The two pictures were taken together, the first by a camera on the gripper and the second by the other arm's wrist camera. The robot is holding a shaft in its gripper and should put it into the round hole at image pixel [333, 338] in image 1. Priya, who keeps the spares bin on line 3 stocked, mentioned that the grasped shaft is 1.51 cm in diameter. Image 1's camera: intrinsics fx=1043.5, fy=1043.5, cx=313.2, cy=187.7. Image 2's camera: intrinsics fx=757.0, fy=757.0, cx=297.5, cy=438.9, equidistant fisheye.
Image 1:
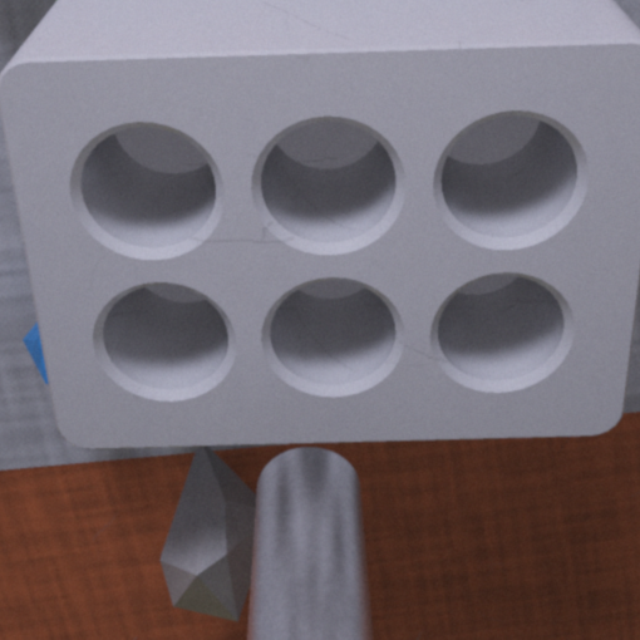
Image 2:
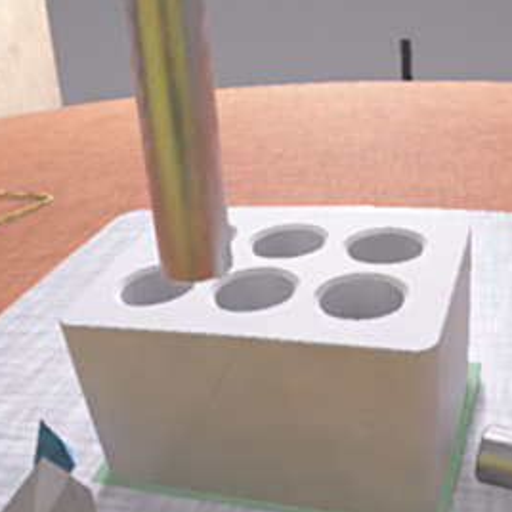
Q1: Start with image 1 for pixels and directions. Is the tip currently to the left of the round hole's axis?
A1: yes

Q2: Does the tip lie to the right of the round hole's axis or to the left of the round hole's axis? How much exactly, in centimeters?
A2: 0.4 cm left

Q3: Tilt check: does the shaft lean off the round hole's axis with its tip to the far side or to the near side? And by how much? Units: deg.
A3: 5° to the far side

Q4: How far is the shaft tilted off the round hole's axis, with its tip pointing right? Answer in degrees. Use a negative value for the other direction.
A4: -1

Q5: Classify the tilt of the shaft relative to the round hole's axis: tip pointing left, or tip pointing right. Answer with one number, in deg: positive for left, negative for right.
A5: 1

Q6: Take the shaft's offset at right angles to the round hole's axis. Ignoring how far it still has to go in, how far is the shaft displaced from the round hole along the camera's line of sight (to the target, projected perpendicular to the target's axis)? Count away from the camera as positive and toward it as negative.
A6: +17 mm

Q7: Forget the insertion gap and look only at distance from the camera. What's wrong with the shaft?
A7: Too far from the camera.
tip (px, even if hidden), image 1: [308, 487]
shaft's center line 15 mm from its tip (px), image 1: [309, 558]
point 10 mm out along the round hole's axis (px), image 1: [334, 379]
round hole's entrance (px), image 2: [253, 288]
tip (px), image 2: [197, 271]
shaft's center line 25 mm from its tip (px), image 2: [182, 153]
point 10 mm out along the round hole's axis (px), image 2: [247, 249]
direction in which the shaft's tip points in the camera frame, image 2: [0.06, 0.81, 0.58]
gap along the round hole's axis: 1.3 cm
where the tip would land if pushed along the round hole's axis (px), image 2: [208, 325]
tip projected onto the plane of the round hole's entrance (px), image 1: [309, 428]

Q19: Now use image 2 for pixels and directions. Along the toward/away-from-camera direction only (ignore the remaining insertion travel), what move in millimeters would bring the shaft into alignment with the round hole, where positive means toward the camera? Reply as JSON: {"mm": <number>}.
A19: {"mm": -13}

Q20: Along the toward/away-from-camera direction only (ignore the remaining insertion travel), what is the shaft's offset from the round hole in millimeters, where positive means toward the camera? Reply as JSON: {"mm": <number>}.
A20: {"mm": 13}
